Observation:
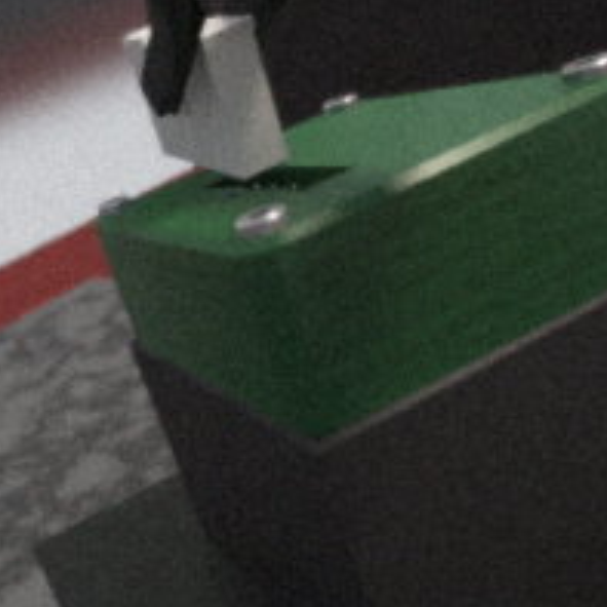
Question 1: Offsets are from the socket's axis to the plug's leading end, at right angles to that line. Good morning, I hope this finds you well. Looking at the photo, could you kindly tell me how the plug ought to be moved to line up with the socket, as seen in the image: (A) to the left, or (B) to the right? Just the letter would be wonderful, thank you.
B
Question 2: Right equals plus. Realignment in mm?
6.7 mm
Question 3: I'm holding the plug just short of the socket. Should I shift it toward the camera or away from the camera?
I should shift it toward the camera.
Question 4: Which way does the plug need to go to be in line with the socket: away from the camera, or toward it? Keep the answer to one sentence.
It needs to go toward the camera.
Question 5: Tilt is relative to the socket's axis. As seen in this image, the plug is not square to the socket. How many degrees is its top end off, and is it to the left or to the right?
2 degrees, to the right
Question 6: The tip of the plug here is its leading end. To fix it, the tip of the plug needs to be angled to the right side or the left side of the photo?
It needs to be angled to the right side.
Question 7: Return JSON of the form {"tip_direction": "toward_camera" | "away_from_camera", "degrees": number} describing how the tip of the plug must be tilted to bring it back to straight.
{"tip_direction": "toward_camera", "degrees": 9}
